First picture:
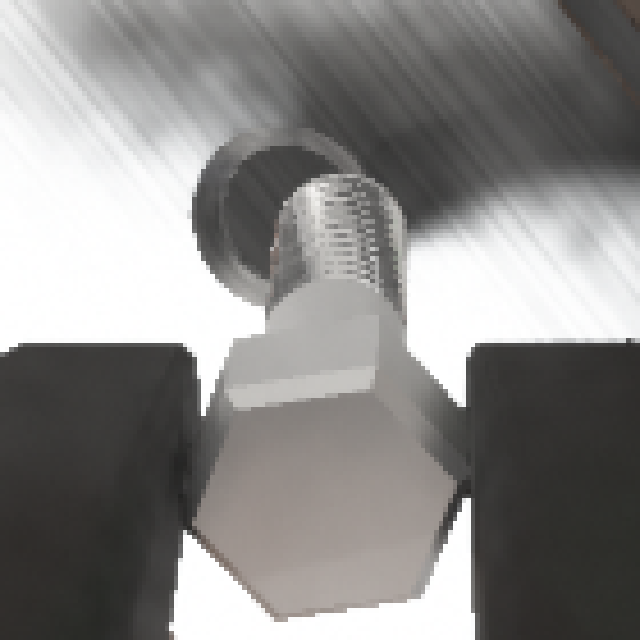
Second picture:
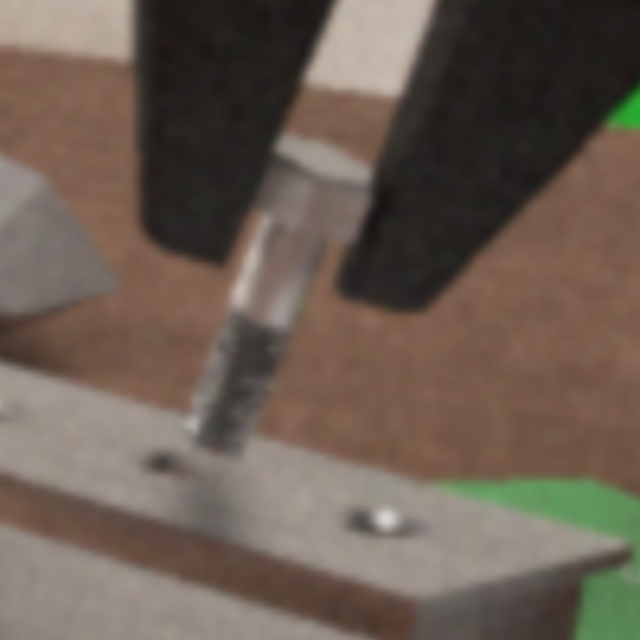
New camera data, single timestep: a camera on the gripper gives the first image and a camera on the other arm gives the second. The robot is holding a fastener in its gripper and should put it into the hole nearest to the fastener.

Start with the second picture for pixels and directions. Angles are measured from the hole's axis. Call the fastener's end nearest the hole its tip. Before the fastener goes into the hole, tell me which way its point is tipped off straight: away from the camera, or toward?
Away
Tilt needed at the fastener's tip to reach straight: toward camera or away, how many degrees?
Toward, 7°
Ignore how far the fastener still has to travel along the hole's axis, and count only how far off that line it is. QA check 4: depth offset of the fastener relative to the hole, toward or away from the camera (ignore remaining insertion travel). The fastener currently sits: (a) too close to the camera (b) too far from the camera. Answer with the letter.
b
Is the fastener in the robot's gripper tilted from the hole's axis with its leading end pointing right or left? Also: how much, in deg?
left, 12 deg
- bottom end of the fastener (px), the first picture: (342, 232)
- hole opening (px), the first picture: (283, 219)
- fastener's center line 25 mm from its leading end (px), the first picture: (325, 492)
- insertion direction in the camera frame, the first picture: [0.17, -0.18, 0.97]
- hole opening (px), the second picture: (173, 463)
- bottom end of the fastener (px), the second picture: (212, 444)
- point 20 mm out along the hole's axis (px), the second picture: (207, 226)
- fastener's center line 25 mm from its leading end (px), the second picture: (319, 169)
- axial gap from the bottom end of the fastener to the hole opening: 2 mm
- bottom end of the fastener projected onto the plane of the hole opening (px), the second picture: (209, 466)
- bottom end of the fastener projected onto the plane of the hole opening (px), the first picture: (350, 225)
